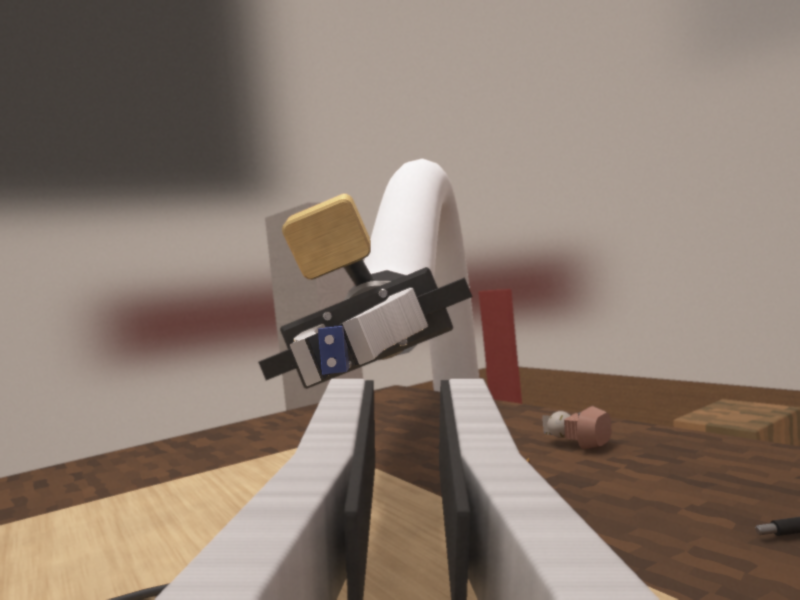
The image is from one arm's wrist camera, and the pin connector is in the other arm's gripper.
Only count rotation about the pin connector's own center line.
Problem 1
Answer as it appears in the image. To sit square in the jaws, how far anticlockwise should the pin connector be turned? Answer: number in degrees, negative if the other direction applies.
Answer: 16
